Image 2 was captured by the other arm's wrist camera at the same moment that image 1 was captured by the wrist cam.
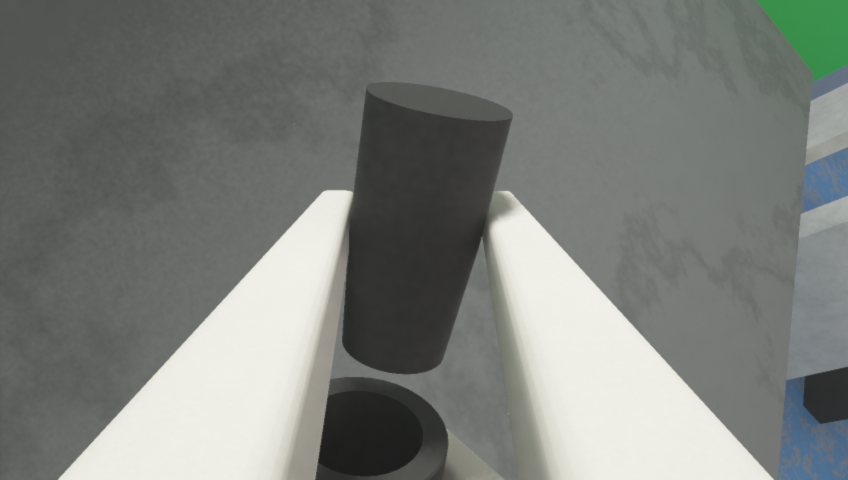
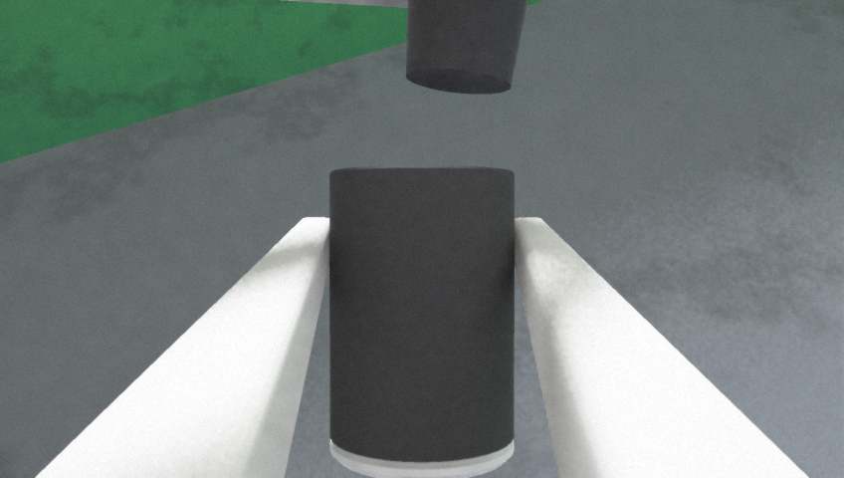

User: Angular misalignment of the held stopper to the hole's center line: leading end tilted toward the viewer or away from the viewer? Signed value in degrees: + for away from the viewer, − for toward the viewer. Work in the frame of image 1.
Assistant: -6
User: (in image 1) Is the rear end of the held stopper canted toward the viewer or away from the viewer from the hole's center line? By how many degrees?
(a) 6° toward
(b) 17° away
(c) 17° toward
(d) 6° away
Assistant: d
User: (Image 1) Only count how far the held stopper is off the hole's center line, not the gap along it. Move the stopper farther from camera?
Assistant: No
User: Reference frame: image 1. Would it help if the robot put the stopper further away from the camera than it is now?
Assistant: No
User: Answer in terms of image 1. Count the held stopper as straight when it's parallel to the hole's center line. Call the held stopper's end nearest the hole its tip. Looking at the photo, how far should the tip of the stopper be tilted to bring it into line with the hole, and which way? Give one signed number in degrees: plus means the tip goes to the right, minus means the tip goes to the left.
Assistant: 3°
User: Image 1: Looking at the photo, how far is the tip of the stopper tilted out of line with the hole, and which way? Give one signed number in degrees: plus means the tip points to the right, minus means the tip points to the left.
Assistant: -3°
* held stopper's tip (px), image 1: (393, 345)
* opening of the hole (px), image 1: (361, 430)
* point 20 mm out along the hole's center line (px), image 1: (371, 341)
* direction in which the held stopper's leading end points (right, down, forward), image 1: [-0.18, 0.92, 0.36]
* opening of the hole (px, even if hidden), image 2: (421, 172)
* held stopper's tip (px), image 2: (458, 82)
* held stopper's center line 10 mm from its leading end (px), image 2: (464, 26)
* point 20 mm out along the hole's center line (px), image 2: (421, 58)
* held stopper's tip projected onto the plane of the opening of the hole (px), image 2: (458, 172)
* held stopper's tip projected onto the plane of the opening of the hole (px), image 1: (384, 414)
